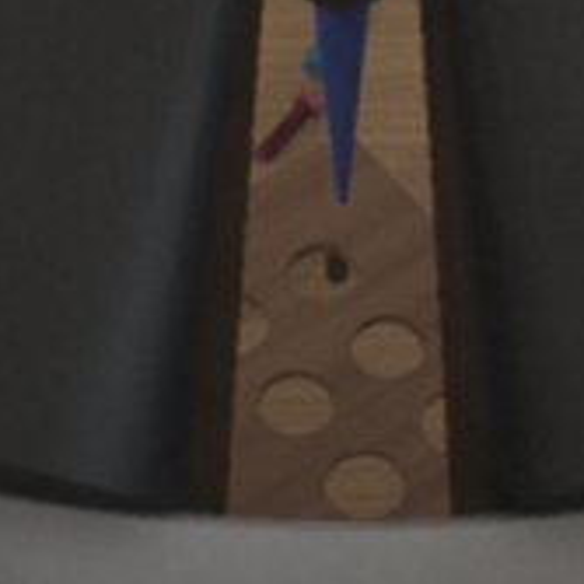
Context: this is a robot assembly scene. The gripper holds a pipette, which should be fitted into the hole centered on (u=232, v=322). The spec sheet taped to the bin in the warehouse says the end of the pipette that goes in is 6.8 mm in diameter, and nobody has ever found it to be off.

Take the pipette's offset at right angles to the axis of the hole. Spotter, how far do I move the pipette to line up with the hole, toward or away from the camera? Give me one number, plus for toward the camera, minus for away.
+9.0 mm
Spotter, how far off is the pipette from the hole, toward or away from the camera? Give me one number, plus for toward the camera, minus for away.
-9.0 mm
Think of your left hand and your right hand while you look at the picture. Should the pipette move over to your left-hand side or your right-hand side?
It should move over to the left-hand side.
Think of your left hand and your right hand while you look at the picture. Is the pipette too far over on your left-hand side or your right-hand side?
It's too far over on the right-hand side.
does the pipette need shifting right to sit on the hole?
no
